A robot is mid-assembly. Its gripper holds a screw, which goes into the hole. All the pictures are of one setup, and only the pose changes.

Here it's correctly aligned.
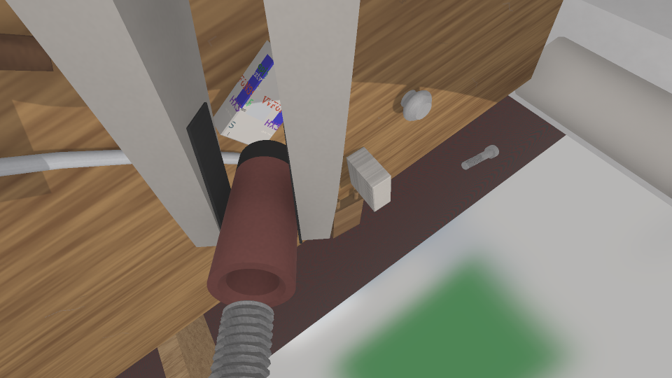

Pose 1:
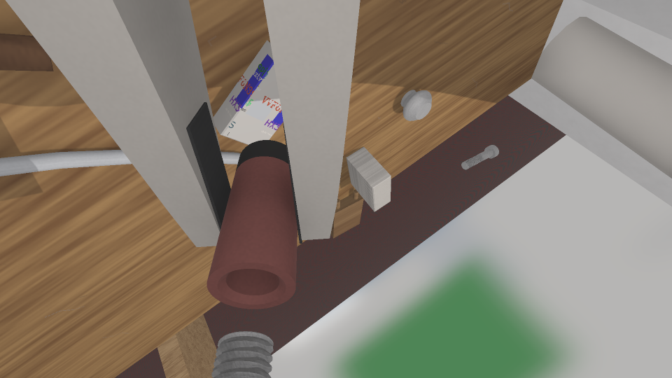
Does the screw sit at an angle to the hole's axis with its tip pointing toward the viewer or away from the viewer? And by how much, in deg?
toward, 0.1 degrees
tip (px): [246, 342]

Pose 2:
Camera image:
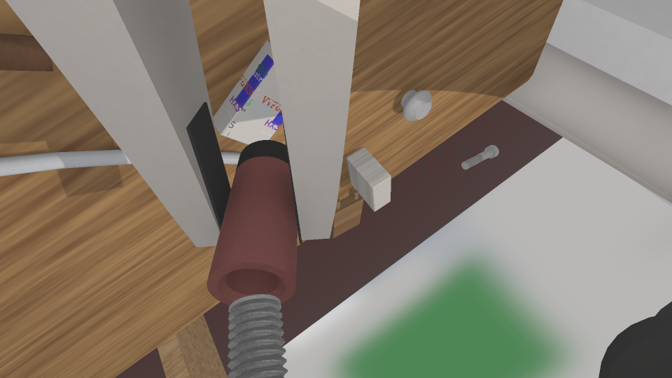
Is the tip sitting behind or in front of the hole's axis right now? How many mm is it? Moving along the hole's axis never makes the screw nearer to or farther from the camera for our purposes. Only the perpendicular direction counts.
in front, 1.7 mm
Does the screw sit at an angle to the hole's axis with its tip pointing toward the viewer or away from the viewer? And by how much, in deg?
toward, 5.7 degrees
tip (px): [255, 304]

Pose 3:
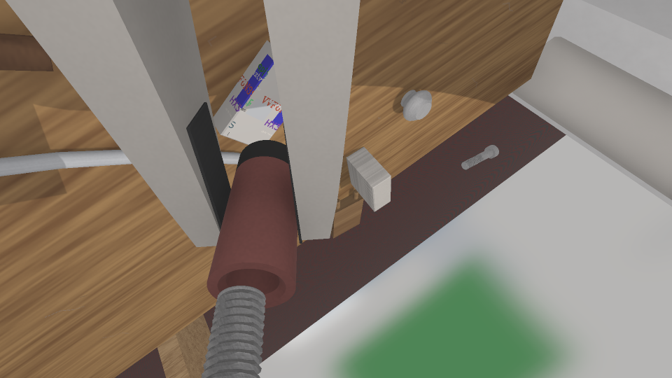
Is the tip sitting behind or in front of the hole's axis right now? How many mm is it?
behind, 2.5 mm
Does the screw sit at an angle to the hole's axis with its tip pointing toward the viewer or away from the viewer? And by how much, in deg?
away, 1.3 degrees
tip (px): [241, 297]

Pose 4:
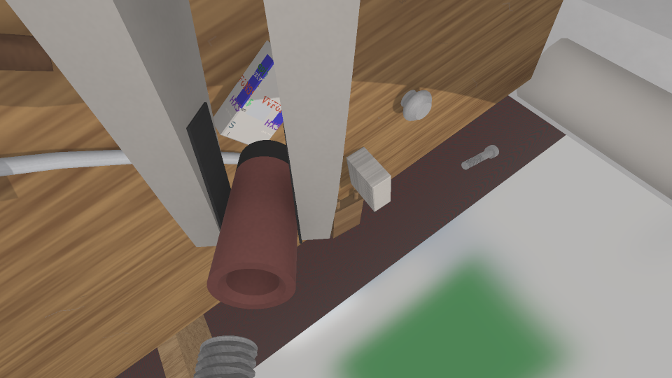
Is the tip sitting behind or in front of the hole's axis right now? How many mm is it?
in front, 0.4 mm
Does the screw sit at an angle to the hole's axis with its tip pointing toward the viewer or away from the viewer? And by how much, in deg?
0.0 degrees
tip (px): [229, 346]

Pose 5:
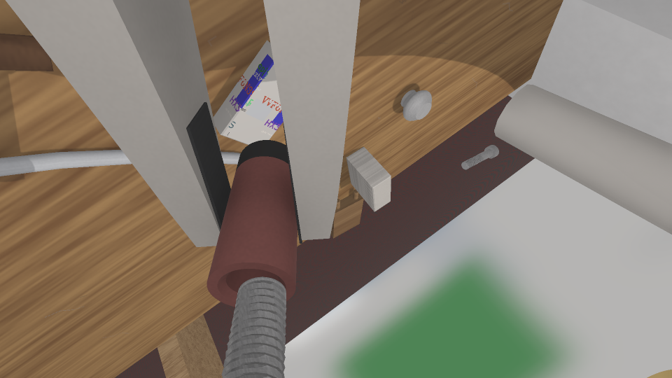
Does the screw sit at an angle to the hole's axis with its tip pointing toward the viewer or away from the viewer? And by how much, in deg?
away, 10.0 degrees
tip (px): [262, 292]

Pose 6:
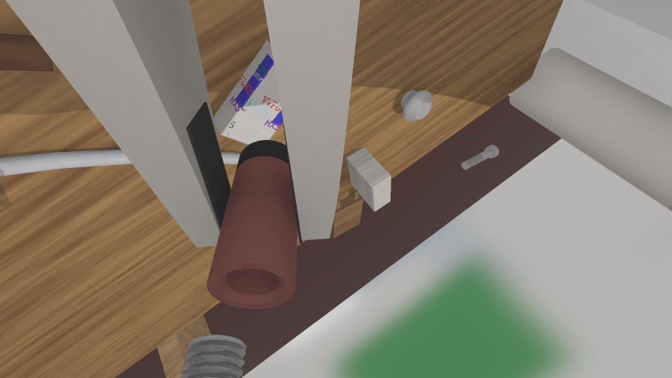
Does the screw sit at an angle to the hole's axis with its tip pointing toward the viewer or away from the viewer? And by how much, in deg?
toward, 1.5 degrees
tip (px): [218, 345]

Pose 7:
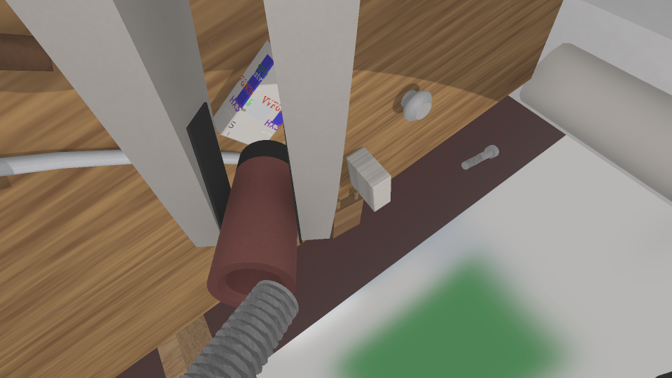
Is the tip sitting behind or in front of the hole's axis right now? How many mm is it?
in front, 2.9 mm
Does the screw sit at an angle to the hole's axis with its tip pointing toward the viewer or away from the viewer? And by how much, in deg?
away, 4.8 degrees
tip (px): [277, 298]
